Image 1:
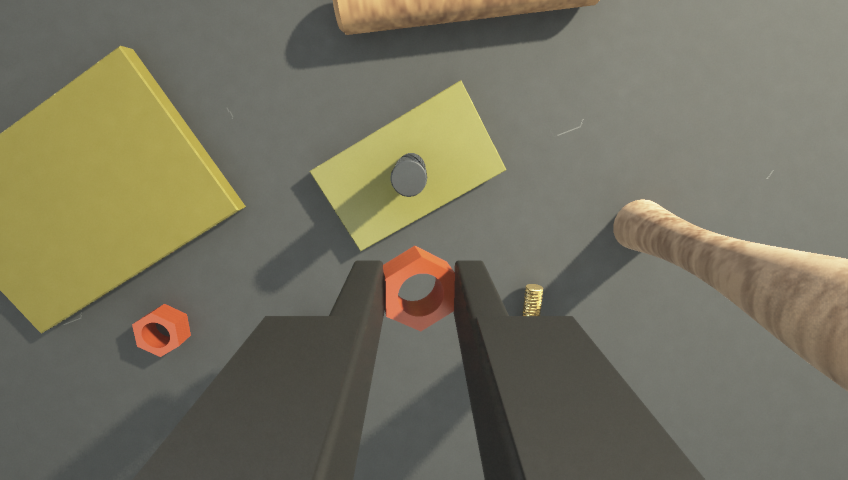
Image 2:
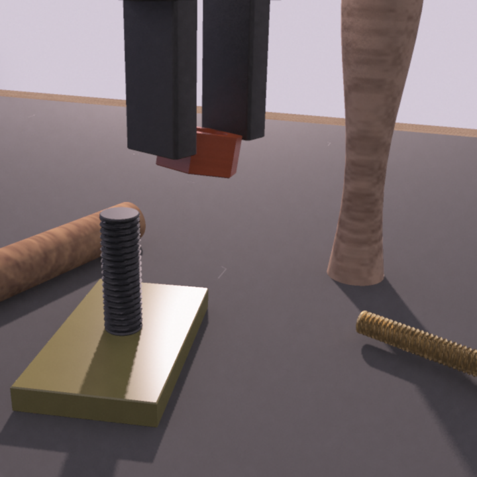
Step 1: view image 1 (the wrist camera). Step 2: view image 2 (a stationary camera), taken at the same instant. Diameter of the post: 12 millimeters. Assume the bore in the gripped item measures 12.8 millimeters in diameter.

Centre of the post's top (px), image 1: [408, 178]
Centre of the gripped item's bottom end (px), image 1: [414, 281]
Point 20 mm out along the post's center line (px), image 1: [407, 187]
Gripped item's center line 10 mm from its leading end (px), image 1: [421, 295]
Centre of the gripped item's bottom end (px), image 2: [196, 169]
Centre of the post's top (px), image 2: [119, 213]
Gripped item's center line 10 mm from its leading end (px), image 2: [202, 131]
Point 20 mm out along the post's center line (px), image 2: [117, 145]
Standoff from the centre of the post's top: 17.8 mm
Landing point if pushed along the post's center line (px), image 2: [196, 234]
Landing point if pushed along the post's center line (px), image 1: [414, 261]

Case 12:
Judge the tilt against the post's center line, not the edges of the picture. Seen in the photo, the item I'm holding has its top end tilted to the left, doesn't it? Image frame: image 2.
No

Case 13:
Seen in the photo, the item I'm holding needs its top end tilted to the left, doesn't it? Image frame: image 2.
Yes

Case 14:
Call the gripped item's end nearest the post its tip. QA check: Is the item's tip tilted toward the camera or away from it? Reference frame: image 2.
The tip is tilted 7° toward the camera.

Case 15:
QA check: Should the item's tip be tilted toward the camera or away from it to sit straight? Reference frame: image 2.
The tip should be tilted 7° away from the camera.

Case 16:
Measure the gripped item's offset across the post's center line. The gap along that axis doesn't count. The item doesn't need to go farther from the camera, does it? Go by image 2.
Yes, it does.

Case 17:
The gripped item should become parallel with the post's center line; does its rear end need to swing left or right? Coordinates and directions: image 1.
Left

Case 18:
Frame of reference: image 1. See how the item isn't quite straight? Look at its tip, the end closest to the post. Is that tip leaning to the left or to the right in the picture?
Left
